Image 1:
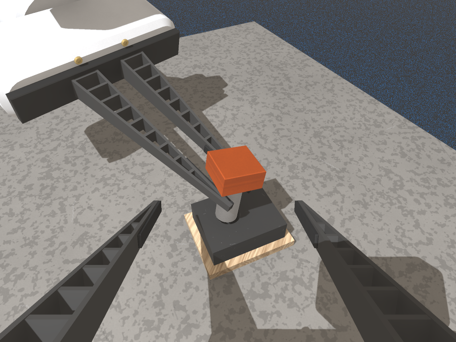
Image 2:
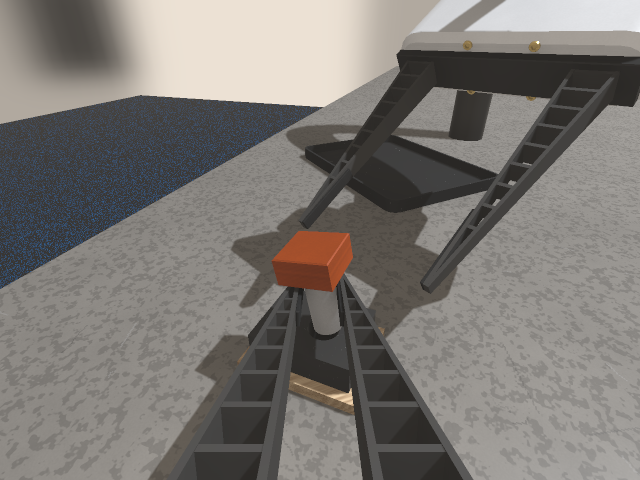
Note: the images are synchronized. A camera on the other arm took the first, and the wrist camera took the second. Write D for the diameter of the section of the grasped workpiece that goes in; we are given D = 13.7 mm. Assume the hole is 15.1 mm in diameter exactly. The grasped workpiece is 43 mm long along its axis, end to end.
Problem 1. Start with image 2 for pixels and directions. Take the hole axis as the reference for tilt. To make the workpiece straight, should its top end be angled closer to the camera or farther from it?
It should be angled closer to the camera.
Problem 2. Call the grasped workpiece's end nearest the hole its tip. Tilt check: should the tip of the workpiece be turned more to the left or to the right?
left
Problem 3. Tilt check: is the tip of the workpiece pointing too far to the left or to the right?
right
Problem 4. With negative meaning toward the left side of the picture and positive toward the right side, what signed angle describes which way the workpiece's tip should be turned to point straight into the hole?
-10°
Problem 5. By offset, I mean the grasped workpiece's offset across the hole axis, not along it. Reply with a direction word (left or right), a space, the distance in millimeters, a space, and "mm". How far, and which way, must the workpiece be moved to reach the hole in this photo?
left 2 mm
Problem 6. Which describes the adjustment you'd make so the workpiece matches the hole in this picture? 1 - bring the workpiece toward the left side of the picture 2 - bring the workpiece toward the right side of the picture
1
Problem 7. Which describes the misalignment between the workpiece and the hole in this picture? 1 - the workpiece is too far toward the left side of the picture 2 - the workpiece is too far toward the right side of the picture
2
